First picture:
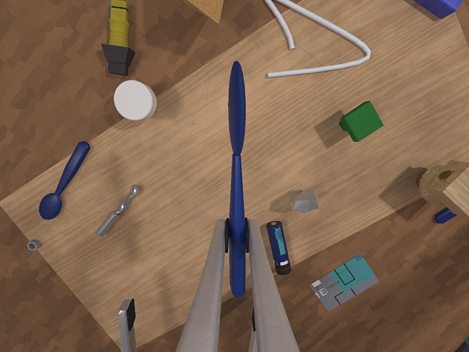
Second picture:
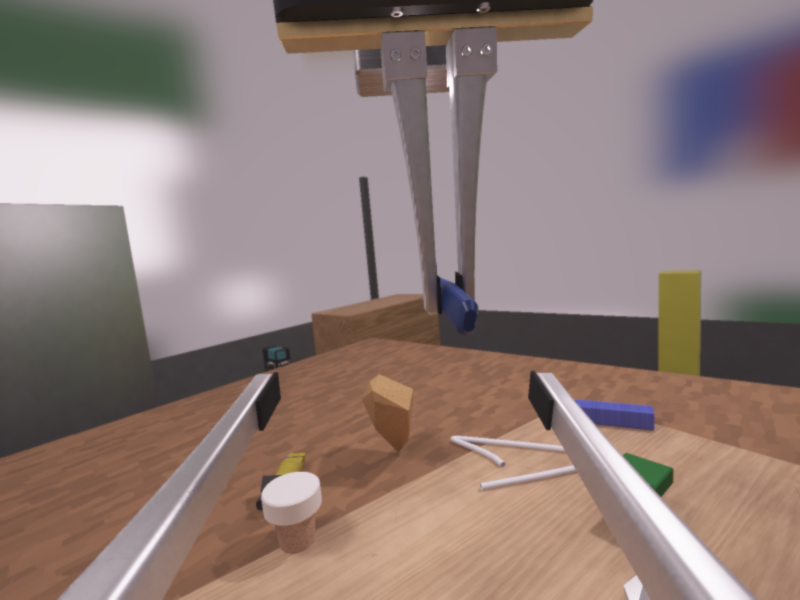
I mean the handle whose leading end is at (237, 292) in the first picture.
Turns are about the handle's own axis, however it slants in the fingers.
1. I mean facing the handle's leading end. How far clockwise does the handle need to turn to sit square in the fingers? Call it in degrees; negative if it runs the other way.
-12
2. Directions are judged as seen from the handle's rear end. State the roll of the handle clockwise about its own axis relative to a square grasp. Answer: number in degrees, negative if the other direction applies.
-12
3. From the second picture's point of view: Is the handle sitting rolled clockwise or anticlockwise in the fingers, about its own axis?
Clockwise
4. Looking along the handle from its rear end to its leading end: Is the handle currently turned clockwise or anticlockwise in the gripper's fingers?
Anticlockwise
